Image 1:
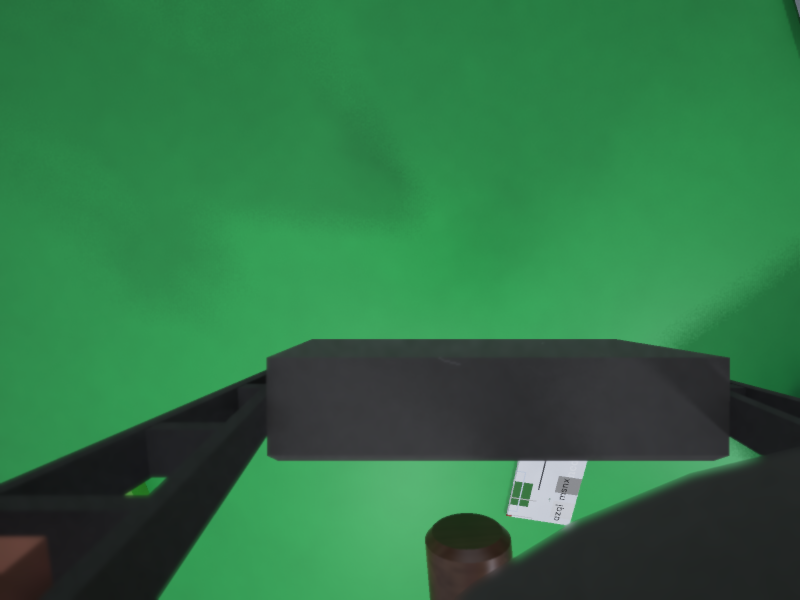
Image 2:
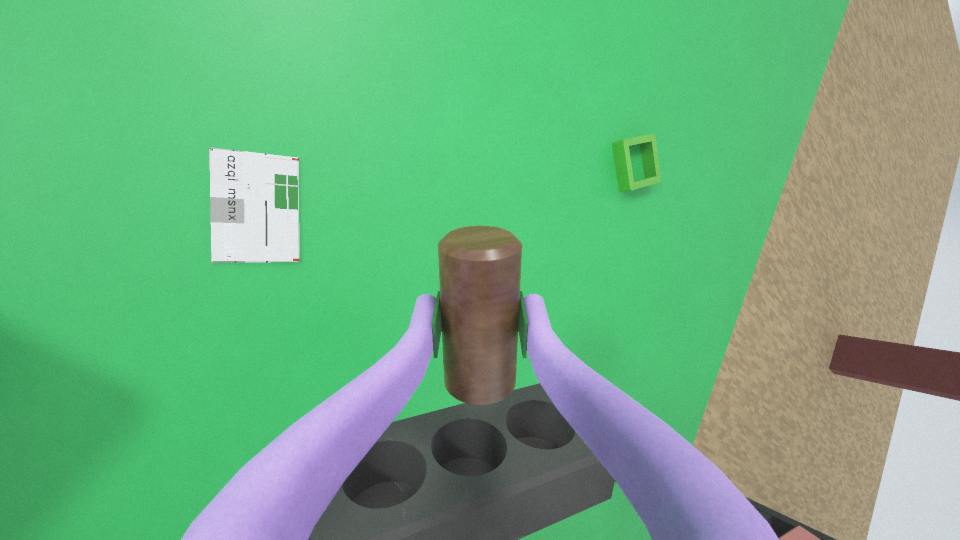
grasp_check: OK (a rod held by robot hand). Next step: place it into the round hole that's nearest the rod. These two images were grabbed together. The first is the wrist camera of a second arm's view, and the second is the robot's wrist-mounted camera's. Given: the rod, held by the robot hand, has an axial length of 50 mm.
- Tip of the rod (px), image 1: x=466, y=529
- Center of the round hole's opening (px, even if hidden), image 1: x=471, y=431
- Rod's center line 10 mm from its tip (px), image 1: x=469, y=567
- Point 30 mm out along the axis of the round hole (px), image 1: x=471, y=541
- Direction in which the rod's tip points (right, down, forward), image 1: [-0.08, -1.00, 0.04]
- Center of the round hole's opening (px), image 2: x=469, y=444
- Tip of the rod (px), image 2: x=480, y=384
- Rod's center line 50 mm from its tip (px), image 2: x=480, y=237
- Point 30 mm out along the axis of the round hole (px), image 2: x=473, y=370
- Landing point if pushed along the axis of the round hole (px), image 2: x=476, y=447
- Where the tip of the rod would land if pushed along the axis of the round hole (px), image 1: x=466, y=434

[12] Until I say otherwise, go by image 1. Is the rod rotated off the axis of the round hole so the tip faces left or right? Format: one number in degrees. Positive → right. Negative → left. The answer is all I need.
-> -5

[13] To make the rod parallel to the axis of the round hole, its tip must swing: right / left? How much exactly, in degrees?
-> Right, 5°

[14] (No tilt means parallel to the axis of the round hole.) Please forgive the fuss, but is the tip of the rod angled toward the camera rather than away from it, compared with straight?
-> No

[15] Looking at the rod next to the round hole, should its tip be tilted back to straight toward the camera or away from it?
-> Its tip should be tilted back toward the camera.

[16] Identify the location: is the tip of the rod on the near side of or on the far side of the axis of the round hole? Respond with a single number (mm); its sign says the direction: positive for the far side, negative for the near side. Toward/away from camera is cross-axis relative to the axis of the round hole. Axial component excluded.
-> -2.1

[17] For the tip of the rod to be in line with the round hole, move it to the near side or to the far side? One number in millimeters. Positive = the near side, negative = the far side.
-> -2.1

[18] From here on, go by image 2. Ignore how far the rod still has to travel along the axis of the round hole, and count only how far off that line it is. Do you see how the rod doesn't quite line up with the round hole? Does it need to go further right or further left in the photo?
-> It needs to go further left.
